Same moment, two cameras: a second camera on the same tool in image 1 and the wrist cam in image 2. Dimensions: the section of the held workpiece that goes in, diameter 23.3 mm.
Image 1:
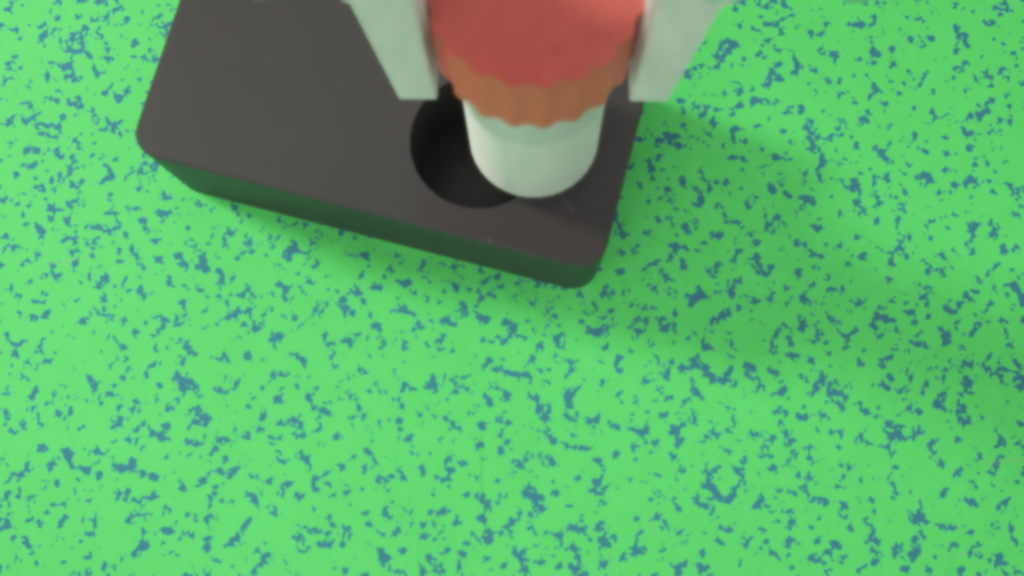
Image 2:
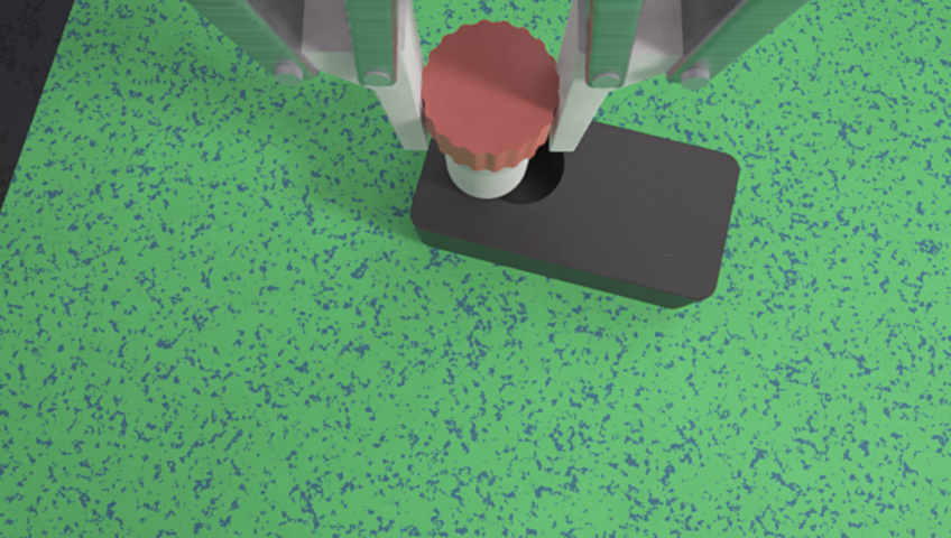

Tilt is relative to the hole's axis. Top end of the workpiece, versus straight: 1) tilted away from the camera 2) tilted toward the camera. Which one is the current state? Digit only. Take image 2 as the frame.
2
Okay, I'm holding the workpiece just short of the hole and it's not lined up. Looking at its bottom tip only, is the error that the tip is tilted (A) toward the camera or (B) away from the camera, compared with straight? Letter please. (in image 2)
B
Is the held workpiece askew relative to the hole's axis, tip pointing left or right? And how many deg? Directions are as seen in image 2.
left, 1°
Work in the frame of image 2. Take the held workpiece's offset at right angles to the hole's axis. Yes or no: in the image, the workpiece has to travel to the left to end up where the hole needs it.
No
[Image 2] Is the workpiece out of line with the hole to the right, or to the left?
left
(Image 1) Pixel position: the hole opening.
(479, 141)
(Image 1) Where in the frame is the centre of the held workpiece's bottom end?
(534, 138)
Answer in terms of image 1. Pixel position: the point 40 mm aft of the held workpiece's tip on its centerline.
(534, 33)
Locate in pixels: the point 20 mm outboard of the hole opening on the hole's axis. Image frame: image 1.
(473, 102)
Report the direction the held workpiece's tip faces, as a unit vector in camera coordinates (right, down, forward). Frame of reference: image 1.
[0.02, 0.23, 0.97]
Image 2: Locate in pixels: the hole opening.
(521, 162)
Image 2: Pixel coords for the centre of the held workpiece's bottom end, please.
(486, 159)
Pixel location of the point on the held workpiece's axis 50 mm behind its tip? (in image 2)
(490, 92)
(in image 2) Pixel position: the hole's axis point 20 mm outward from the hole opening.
(525, 136)
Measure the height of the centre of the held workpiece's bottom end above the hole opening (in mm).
1.8 mm
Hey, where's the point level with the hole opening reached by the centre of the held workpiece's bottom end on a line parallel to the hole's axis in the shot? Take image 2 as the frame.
(486, 162)
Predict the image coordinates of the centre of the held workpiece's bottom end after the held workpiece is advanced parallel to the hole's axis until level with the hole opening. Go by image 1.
(533, 141)
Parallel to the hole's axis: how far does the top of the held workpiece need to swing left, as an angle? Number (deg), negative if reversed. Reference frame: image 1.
0
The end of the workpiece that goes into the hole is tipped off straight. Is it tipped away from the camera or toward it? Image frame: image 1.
toward
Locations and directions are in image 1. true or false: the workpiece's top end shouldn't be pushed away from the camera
true
